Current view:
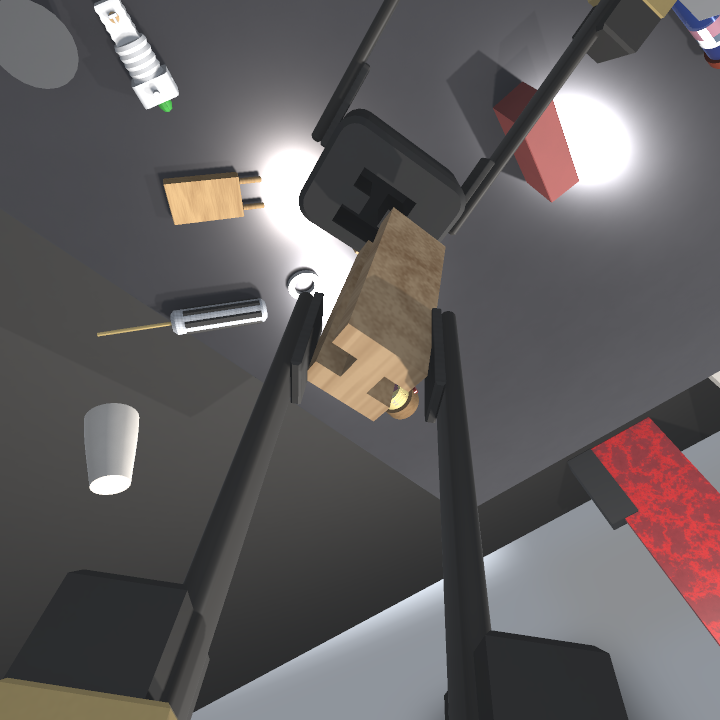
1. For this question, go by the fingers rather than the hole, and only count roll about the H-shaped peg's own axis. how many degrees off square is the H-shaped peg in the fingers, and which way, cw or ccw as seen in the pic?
28° cw

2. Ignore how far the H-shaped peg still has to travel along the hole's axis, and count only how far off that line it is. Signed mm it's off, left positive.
-9.1 mm

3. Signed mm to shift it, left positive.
9.1 mm

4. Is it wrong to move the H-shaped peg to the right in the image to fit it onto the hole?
Yes

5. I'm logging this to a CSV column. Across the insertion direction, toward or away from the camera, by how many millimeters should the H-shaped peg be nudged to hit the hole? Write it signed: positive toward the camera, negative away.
8.7

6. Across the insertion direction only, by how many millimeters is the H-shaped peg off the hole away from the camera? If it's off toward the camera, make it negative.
+8.7 mm

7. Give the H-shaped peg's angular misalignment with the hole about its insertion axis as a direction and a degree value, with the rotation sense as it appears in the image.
clockwise 2 deg

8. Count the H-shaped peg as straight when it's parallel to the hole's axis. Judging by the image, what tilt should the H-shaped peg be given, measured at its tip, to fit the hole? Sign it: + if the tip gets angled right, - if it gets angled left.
-9°

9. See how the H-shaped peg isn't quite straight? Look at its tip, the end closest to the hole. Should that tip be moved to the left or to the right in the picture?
Left

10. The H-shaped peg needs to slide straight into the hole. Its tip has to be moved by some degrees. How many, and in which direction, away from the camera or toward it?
7 degrees, away from the camera.

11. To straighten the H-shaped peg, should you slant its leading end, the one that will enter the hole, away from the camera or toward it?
away
